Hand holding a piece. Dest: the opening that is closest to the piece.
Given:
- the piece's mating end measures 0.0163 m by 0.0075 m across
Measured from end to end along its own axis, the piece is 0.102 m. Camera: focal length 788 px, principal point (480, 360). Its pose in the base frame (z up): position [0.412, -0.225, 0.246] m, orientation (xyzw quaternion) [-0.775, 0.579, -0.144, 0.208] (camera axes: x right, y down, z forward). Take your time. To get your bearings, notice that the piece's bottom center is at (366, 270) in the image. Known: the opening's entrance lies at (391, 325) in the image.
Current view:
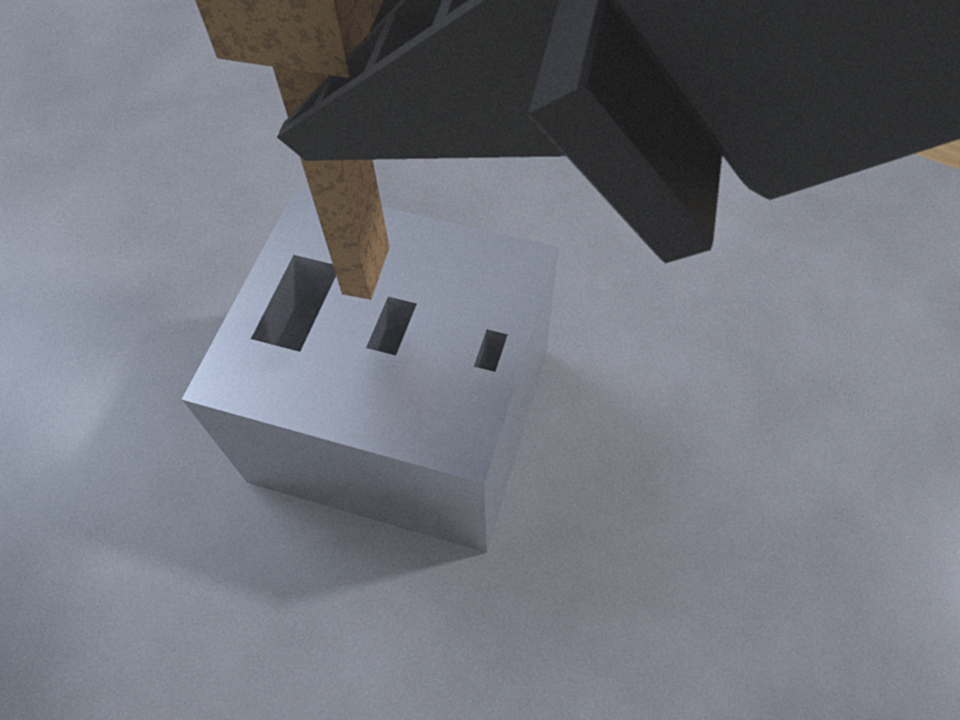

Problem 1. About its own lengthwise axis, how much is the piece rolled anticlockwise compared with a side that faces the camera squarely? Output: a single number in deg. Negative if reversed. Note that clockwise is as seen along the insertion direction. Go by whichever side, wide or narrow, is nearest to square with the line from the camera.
-28

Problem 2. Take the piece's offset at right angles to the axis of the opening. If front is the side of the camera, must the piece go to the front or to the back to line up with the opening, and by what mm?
To the front, 2.0 mm.

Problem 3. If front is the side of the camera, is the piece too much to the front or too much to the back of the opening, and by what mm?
Too much to the back, 2.0 mm.

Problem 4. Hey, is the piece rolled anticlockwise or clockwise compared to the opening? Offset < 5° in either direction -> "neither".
neither

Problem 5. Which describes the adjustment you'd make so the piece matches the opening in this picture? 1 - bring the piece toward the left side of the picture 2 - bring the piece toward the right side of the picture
2

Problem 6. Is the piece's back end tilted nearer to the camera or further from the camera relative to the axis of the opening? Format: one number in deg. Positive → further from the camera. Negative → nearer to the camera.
0

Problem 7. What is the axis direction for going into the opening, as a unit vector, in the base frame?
[0.00, 0.00, -1.00]

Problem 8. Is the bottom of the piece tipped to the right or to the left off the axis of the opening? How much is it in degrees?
0°

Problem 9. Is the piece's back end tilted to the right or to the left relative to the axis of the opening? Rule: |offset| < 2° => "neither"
neither

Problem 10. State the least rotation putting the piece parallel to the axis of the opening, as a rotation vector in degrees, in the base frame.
[0, 0, 0]

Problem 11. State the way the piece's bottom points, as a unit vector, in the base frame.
[0.00, 0.00, -1.00]

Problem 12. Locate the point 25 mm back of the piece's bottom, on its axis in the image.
(349, 204)

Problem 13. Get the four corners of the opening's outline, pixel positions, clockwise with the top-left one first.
(387, 296), (417, 303), (396, 355), (365, 348)
